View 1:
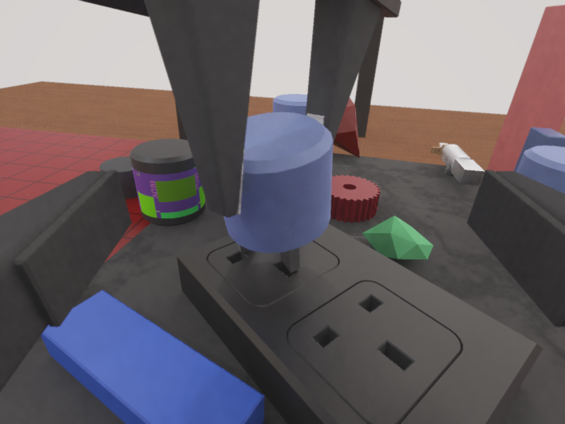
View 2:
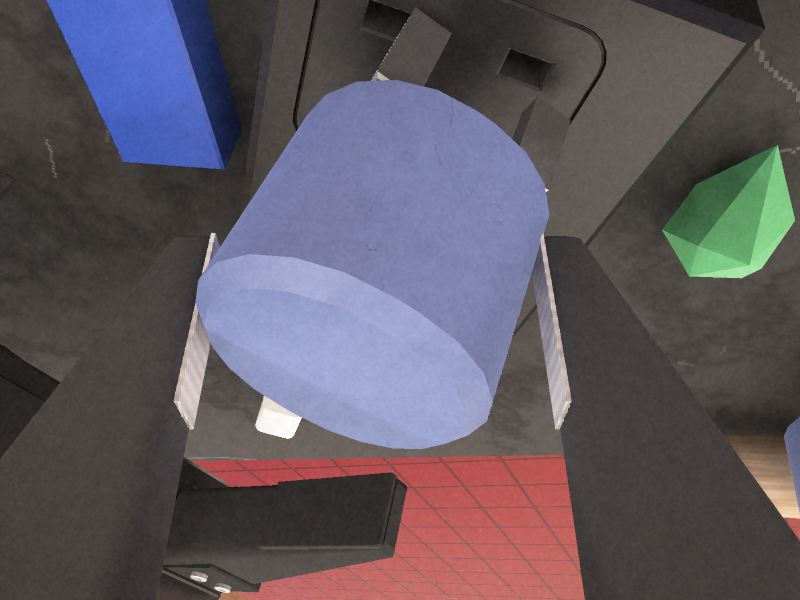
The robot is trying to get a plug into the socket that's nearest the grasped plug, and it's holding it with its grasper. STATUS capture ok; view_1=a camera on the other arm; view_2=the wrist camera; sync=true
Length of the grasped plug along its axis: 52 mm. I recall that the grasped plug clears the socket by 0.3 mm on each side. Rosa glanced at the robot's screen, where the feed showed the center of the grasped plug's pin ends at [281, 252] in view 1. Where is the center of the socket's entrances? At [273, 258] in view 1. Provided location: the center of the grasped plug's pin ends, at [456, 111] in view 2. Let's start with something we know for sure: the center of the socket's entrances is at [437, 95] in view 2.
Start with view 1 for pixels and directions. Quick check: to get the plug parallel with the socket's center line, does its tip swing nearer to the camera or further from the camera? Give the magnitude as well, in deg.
nearer, 9.7°
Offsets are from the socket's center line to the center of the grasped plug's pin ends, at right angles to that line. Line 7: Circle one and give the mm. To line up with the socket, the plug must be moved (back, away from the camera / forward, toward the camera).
Forward, toward the camera, 2.0 mm
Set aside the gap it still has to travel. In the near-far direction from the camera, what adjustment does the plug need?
Move it nearer the camera.
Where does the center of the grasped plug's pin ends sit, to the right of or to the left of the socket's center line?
right
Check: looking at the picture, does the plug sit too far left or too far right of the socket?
Too far right
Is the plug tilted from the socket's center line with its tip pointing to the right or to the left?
right
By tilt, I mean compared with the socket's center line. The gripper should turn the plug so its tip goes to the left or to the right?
So the tip goes to the left.
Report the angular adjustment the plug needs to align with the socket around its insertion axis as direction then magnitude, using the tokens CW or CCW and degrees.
CCW 12.3
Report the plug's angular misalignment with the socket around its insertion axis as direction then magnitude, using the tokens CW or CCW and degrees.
CW 12.3
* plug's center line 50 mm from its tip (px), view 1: [270, 138]
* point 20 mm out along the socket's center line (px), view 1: [274, 215]
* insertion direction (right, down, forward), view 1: [-0.03, 0.87, 0.49]
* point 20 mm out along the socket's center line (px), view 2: [421, 182]
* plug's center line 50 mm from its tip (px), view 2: [337, 366]
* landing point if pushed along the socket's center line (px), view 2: [457, 105]
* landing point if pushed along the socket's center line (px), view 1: [281, 255]
